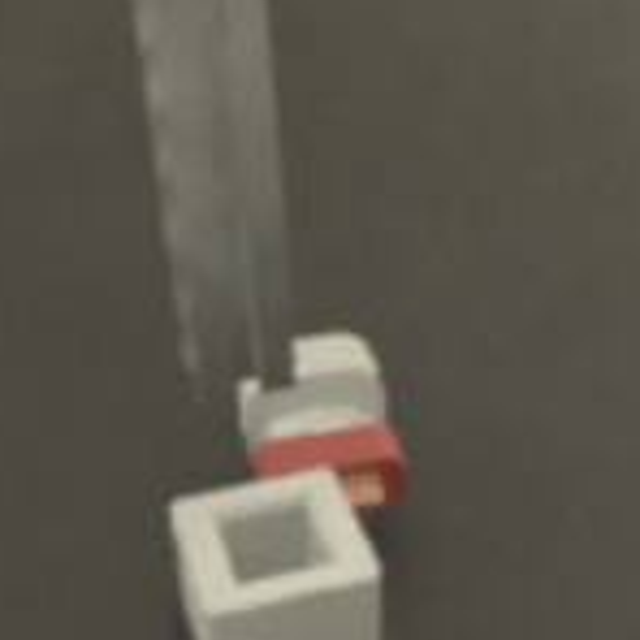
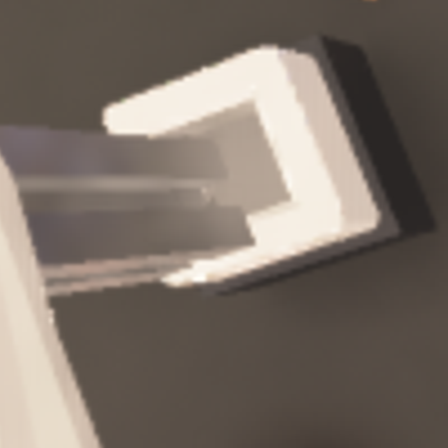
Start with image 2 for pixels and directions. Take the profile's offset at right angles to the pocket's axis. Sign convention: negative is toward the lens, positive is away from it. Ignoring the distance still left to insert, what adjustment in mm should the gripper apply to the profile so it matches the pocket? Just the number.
3.4
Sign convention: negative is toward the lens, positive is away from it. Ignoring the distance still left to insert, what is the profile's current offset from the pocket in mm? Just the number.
-3.4
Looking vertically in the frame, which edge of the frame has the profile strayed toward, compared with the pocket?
The bottom edge
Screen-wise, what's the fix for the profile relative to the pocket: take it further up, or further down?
Take it further up on the screen.
